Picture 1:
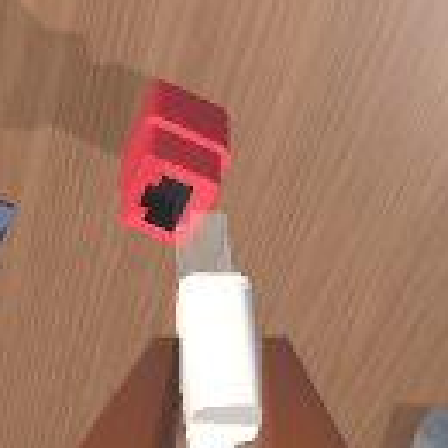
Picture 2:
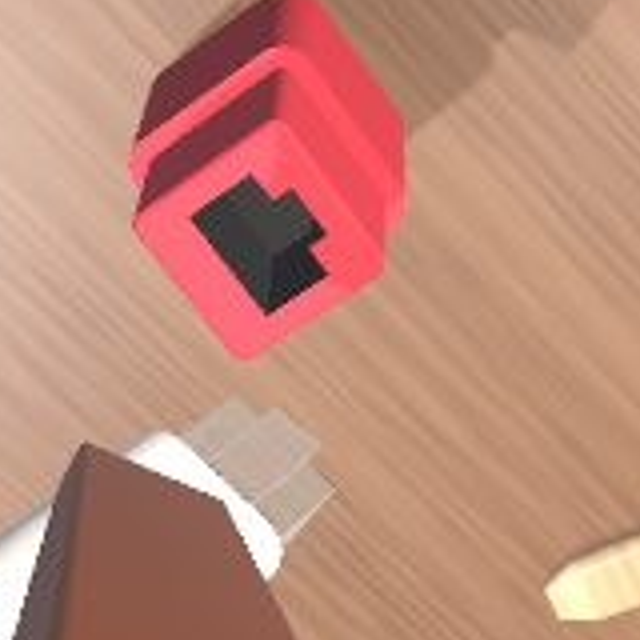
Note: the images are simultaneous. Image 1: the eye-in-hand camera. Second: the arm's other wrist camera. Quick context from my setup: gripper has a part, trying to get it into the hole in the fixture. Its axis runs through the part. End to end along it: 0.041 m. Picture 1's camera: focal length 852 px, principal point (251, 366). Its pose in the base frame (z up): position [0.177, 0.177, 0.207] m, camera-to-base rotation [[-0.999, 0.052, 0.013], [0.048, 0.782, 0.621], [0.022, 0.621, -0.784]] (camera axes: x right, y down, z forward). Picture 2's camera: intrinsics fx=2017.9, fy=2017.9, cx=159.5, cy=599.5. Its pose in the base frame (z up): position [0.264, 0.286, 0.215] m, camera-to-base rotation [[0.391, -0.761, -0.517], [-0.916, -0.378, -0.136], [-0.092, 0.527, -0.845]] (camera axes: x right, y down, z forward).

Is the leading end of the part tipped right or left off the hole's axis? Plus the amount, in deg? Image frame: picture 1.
Left, 8°
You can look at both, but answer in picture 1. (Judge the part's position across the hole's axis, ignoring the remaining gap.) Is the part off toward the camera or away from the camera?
toward the camera
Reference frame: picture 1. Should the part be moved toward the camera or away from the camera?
away from the camera
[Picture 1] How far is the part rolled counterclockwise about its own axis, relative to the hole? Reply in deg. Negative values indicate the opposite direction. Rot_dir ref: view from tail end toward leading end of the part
19
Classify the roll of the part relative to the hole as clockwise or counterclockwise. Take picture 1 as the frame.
Counterclockwise
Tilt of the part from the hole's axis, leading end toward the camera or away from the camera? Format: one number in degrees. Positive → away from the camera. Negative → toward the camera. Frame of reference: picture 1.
-22
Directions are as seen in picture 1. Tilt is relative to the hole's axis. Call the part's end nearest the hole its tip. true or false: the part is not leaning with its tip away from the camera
true
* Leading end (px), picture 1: (204, 231)
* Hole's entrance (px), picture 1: (168, 204)
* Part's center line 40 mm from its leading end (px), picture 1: (224, 417)
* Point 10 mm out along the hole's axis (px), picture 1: (165, 226)
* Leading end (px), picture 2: (265, 466)
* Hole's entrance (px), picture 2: (259, 246)
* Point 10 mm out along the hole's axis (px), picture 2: (253, 288)
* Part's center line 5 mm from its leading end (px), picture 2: (240, 486)
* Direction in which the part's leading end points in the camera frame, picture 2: [0.47, -0.39, 0.79]
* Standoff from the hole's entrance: 23 mm
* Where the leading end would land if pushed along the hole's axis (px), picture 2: (277, 350)
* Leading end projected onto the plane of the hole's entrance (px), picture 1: (206, 176)
